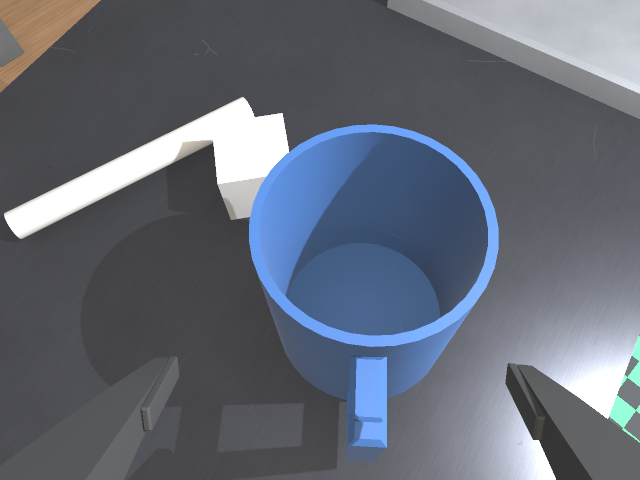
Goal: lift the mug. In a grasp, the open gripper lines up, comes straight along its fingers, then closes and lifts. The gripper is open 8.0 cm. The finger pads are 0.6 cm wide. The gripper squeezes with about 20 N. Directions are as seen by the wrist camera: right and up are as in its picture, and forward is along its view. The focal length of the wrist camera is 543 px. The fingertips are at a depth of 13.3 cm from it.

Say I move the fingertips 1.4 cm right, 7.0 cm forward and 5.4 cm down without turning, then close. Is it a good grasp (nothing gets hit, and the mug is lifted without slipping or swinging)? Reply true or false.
false

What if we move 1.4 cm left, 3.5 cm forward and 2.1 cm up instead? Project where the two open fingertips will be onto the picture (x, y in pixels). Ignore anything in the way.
(164, 273) and (422, 276)

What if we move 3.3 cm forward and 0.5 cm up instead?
(206, 325) and (468, 329)

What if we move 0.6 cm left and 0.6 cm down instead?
(155, 389) and (482, 397)

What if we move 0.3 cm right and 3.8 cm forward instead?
(219, 338) and (473, 342)
